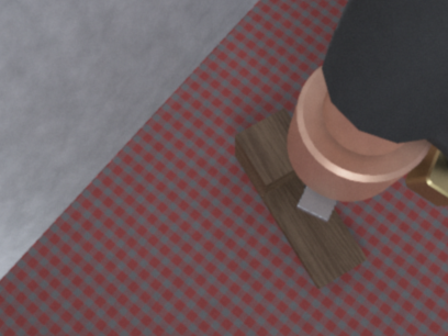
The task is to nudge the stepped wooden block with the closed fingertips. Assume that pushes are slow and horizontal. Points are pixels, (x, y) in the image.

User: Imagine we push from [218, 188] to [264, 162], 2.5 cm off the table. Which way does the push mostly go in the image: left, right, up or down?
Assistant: right

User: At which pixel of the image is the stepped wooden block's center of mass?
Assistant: [285, 179]

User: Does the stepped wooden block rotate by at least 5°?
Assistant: Yes.
